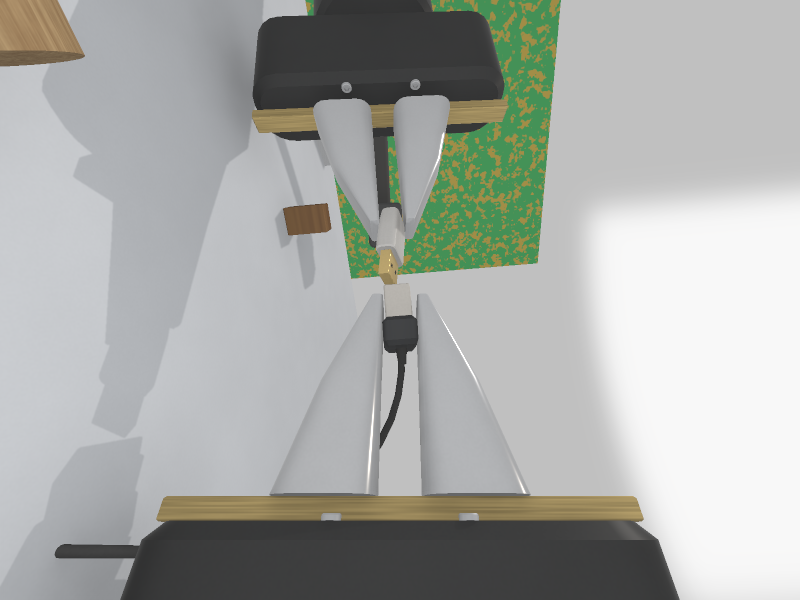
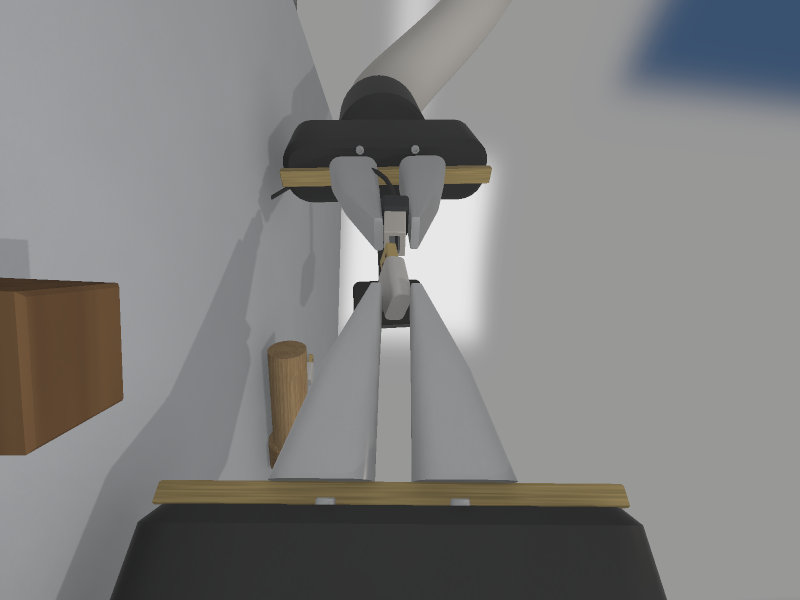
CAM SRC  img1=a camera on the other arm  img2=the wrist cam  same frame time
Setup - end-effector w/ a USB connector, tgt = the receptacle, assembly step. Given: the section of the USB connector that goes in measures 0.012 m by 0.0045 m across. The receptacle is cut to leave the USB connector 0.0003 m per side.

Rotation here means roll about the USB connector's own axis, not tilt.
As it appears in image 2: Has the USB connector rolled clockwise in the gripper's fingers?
Yes
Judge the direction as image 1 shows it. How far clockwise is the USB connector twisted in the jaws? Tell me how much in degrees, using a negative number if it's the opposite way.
-16.1
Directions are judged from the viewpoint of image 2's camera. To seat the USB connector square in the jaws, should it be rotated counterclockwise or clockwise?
Counterclockwise
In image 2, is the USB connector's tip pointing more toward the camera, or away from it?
Away
